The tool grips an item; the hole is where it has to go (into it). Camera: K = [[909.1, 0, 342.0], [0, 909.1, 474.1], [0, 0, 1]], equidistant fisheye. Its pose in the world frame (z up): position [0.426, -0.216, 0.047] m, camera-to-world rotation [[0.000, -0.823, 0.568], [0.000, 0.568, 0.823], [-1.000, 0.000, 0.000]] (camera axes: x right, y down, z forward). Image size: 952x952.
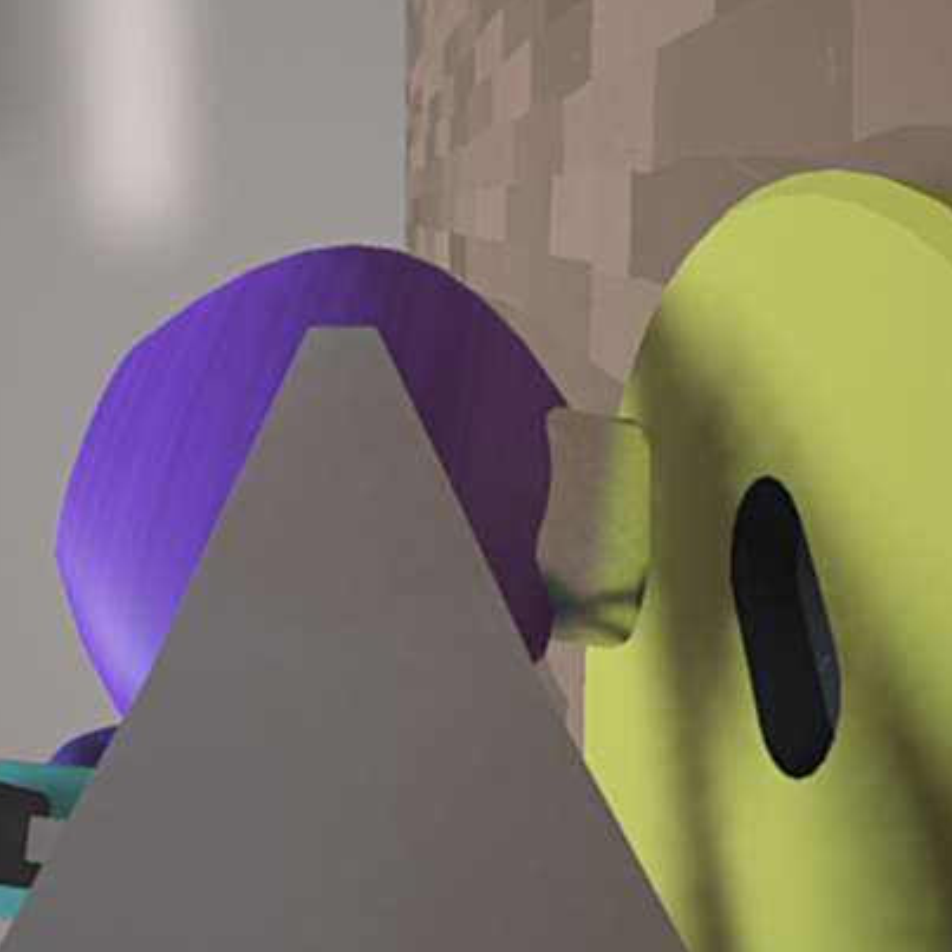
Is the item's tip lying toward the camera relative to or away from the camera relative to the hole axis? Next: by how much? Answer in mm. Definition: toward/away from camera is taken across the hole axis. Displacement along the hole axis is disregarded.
Away, 10.8 mm
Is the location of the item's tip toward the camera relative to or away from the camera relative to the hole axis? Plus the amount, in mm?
Away, 10.8 mm
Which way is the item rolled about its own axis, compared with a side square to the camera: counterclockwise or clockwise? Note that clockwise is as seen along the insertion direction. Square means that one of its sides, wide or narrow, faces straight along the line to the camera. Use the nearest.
Counterclockwise
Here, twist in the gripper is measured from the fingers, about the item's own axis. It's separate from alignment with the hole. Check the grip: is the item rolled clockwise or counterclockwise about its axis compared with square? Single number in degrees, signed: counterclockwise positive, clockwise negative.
-9
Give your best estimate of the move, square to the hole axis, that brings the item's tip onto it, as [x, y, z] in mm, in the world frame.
[-11.7, -6.0, 0.0]
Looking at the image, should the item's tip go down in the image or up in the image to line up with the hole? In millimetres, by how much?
Down, 7.6 mm
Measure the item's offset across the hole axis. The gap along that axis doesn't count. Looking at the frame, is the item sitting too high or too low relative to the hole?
Too high
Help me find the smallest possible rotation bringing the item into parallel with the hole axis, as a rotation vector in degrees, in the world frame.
[0, -11, 0]
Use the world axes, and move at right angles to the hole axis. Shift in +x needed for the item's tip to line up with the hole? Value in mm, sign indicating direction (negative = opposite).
-11.7
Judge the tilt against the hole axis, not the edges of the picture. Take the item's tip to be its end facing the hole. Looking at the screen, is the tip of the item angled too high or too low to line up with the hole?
Too low
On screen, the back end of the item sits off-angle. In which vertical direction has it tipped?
Up
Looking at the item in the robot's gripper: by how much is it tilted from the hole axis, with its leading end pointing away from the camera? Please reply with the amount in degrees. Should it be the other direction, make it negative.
-5
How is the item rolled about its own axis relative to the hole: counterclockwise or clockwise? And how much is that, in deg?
0 degrees
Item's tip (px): (632, 531)
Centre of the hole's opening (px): (779, 623)
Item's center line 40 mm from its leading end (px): (166, 457)
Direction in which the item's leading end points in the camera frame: [0.98, 0.15, -0.11]
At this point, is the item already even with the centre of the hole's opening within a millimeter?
No
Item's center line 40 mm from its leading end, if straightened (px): (148, 533)
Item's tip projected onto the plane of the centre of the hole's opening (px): (721, 530)
